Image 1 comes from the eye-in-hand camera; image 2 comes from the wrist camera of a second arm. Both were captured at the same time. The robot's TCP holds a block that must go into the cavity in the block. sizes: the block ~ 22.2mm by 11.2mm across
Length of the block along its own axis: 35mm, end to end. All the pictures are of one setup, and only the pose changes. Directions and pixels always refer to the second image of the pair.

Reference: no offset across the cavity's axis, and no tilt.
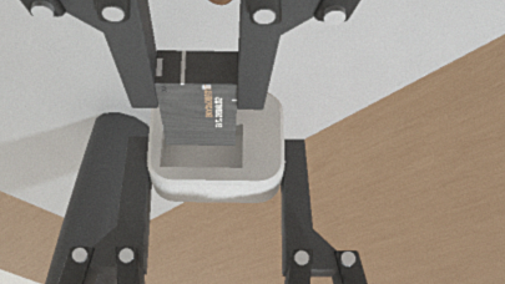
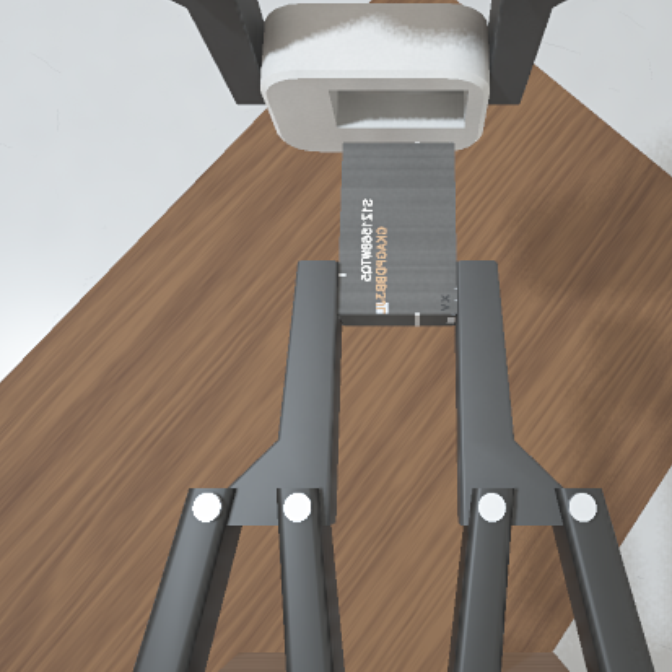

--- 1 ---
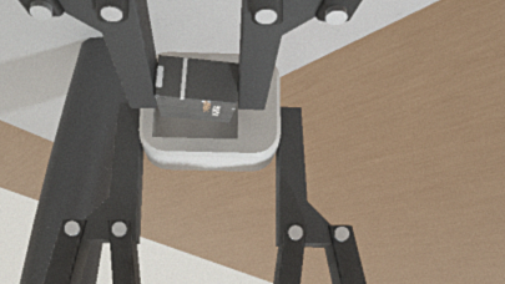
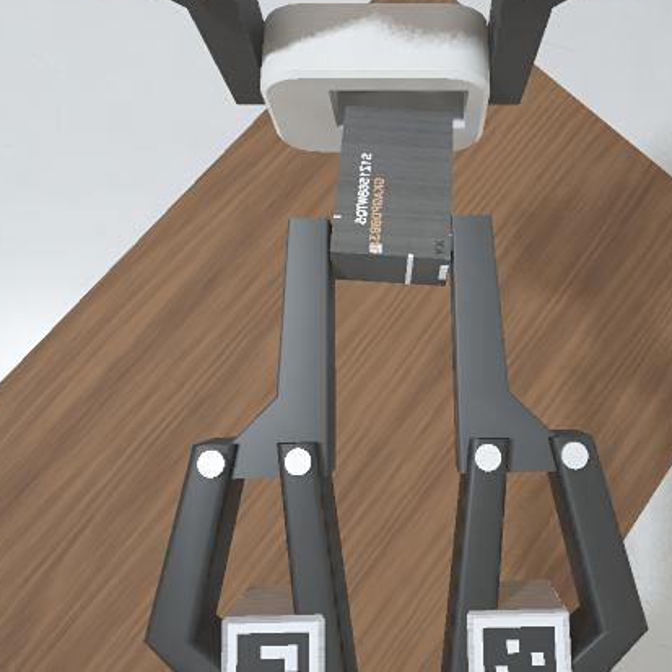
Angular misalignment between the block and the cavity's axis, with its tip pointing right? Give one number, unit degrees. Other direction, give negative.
2
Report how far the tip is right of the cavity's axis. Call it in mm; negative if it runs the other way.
0
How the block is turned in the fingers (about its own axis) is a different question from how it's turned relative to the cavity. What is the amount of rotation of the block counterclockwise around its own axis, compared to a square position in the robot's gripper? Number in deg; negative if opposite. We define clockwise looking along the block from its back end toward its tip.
-4
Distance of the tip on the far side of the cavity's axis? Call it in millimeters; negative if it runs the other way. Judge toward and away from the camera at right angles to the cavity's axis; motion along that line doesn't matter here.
3
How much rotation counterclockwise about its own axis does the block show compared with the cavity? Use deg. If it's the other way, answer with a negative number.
-3
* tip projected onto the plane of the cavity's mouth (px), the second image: [398, 116]

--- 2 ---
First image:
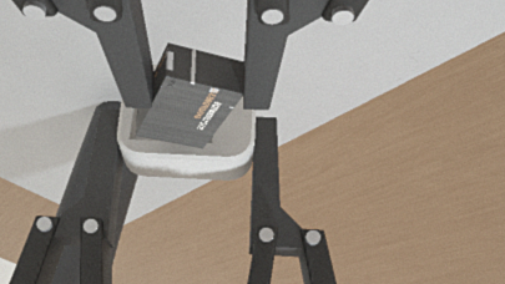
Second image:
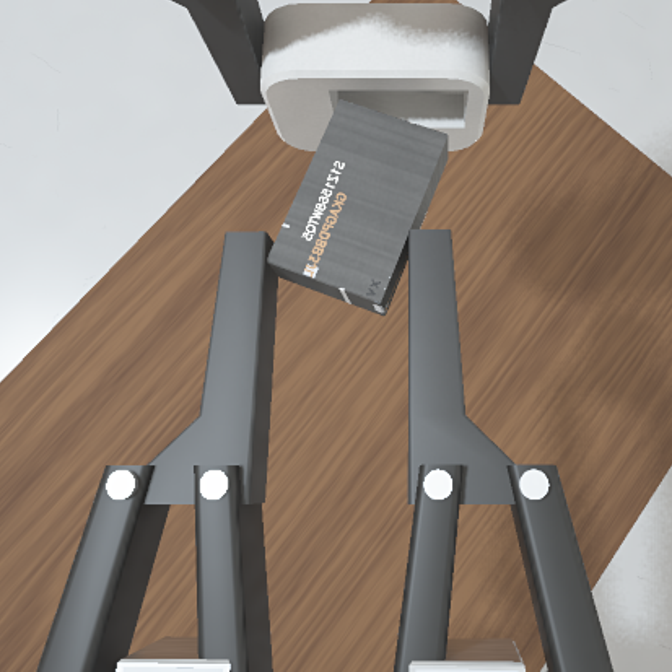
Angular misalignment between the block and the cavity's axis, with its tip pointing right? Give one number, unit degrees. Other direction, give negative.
21
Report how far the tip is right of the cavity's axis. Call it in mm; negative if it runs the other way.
-1
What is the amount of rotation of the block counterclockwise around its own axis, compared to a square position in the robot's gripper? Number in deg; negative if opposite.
0
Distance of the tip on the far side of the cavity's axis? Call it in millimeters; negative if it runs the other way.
-8
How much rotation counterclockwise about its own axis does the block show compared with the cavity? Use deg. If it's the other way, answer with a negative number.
2
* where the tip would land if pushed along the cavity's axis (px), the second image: [396, 92]

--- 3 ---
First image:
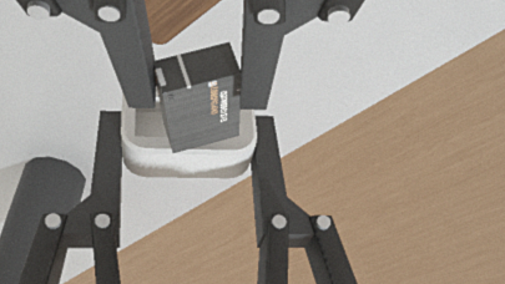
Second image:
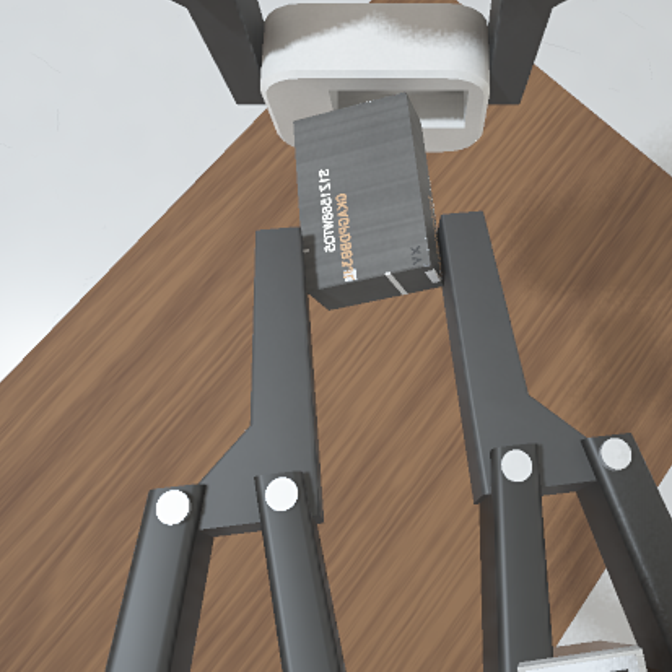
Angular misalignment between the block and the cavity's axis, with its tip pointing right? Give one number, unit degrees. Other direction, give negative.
-7
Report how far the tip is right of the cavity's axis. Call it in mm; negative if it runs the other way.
-8
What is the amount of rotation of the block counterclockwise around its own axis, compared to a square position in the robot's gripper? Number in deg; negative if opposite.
18
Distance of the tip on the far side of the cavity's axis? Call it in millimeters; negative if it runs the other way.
-11
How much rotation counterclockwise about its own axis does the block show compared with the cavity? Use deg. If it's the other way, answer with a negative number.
14
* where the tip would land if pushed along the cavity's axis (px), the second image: [359, 83]
